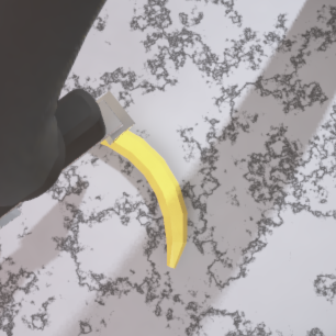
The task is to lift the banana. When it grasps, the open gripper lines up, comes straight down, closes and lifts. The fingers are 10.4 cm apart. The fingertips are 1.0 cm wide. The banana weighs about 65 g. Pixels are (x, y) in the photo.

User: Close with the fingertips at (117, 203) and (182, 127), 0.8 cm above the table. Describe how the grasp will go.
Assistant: It's held firmly, and lifts cleanly.
